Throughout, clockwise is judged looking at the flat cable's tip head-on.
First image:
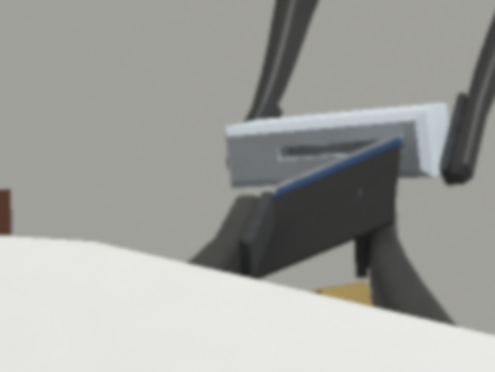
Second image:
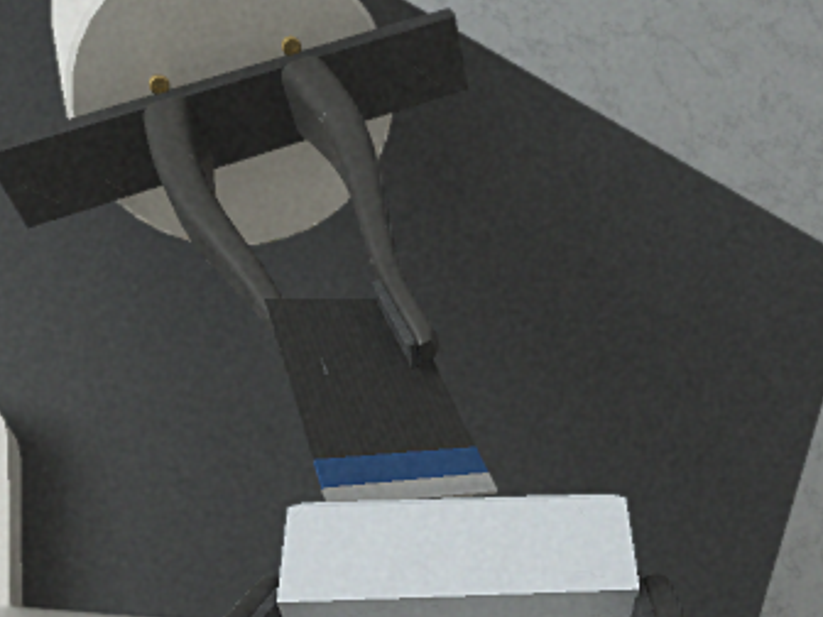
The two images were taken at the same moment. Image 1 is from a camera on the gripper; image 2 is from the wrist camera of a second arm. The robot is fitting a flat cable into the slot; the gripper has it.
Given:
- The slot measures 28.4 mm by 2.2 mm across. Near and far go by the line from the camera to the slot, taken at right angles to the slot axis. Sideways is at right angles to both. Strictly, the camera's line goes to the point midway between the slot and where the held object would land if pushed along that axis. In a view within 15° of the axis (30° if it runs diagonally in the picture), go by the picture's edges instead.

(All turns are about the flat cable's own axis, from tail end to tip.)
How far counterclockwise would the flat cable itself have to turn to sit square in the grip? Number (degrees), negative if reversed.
23
